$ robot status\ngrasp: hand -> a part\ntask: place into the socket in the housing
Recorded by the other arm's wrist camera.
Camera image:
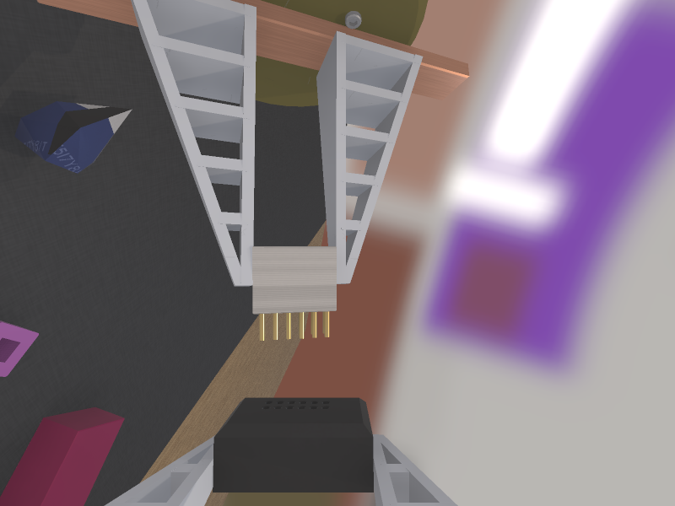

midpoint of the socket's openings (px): [296, 404]
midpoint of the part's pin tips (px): [294, 336]
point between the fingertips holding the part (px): [294, 284]
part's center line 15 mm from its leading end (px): [294, 282]
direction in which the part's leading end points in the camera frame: [0.00, 1.00, 0.02]
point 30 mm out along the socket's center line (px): [297, 304]
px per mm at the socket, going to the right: 3.4
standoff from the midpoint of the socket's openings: 22.1 mm
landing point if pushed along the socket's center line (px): [294, 417]
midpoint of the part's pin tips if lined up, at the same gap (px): [297, 330]
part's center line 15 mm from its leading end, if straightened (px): [295, 282]

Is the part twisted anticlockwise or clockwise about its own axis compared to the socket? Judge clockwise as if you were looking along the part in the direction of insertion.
anticlockwise

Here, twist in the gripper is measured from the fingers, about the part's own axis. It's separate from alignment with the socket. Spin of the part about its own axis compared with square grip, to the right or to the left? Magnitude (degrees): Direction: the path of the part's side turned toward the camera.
10° left

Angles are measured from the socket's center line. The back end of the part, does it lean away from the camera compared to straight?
No

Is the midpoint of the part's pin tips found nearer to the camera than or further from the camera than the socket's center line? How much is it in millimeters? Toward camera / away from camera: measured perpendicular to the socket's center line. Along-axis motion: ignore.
8.3 mm nearer

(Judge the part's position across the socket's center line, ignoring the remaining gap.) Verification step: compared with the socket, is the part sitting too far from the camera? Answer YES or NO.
NO
